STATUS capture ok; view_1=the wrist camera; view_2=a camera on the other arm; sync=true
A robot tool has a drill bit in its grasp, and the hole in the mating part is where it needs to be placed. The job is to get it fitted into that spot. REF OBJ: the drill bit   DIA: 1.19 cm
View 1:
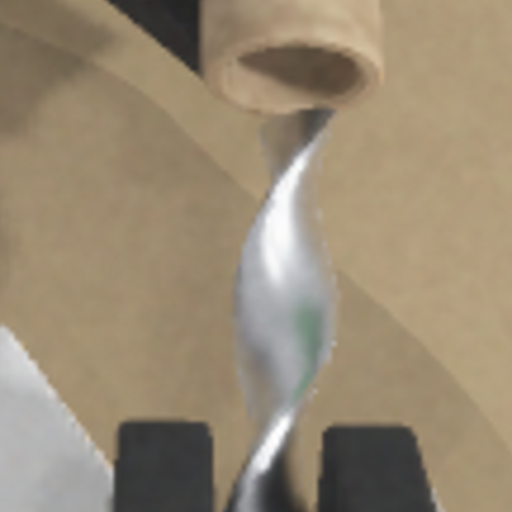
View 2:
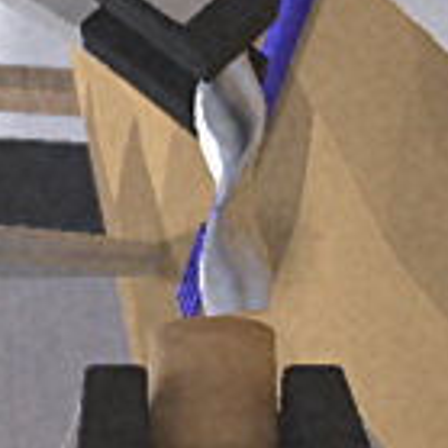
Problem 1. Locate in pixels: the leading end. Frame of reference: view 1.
(298, 123)
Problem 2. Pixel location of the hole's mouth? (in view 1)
(293, 81)
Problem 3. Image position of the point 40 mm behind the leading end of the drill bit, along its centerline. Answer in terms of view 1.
(273, 465)
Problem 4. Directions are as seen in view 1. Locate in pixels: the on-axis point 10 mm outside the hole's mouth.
(295, 161)
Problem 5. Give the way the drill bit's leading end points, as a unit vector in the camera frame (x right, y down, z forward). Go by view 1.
[0.10, -0.97, 0.22]
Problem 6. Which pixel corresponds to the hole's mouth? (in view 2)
(211, 332)
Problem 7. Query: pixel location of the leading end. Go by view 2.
(236, 315)
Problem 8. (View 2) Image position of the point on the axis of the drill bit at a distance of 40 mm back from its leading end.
(231, 89)
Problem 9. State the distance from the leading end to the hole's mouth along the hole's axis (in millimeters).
3.2 mm
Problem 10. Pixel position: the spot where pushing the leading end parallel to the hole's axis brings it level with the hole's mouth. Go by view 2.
(237, 334)
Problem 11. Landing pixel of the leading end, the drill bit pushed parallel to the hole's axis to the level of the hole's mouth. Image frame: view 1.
(297, 98)
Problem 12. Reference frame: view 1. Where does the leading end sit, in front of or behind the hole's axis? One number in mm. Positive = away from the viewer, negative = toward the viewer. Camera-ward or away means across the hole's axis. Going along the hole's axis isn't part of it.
4.3
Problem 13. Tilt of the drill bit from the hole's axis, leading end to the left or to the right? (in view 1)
right
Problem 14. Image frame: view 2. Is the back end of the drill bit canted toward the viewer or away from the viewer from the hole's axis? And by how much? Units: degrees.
toward, 4°
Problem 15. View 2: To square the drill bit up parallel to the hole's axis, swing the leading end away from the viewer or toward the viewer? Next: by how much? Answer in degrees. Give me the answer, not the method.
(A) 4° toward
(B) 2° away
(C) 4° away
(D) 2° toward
A
